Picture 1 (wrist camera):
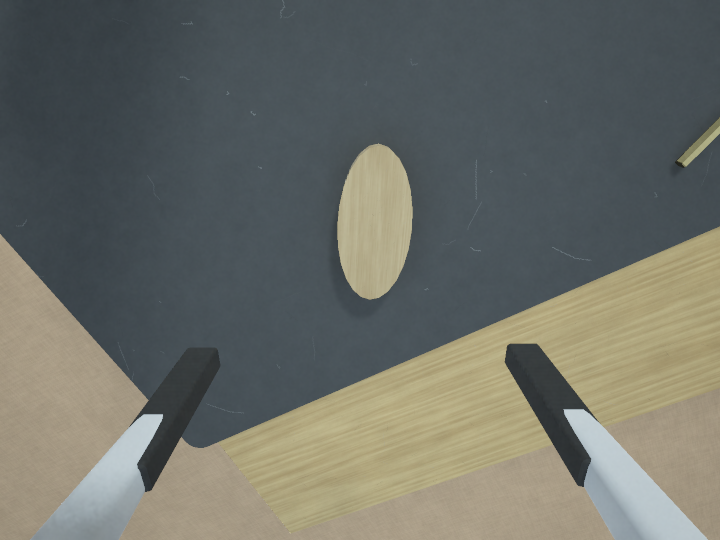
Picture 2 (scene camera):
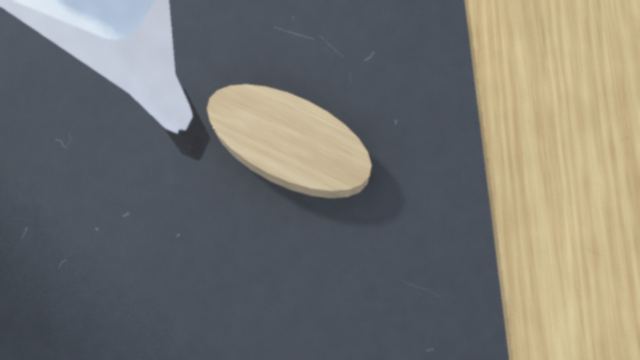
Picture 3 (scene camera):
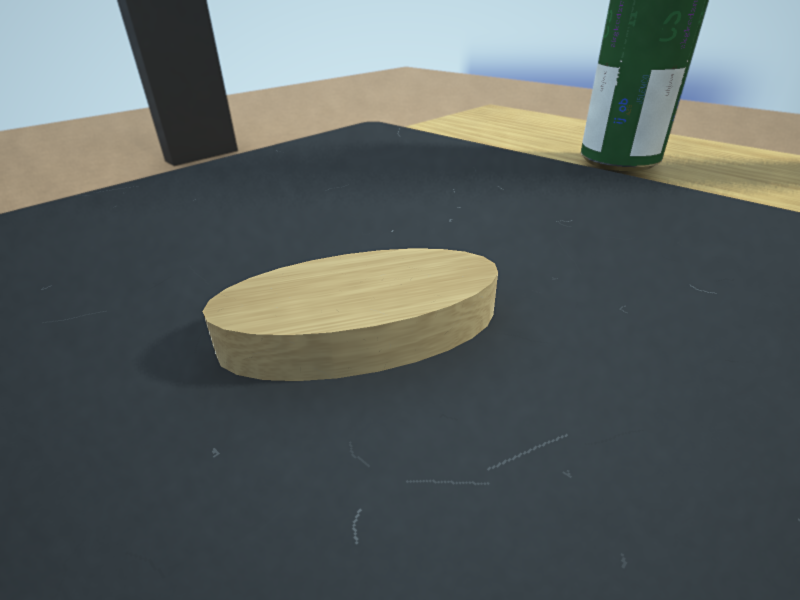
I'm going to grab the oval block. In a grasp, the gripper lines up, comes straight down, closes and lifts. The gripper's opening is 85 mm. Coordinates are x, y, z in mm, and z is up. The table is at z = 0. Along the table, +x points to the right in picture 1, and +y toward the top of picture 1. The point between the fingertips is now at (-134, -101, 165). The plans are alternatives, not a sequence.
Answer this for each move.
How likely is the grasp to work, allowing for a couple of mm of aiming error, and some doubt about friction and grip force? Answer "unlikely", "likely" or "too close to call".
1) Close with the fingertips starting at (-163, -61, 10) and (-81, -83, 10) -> likely
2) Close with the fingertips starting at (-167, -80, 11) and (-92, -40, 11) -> unlikely
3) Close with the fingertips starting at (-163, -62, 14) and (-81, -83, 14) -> likely
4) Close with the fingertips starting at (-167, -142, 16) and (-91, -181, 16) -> unlikely
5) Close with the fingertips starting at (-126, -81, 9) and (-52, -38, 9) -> unlikely
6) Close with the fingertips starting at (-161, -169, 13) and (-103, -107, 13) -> unlikely
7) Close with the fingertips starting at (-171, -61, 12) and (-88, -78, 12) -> too close to call
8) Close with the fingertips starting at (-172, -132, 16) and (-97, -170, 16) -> unlikely
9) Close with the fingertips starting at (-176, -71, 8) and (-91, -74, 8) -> likely
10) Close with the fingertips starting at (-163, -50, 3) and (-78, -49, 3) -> unlikely
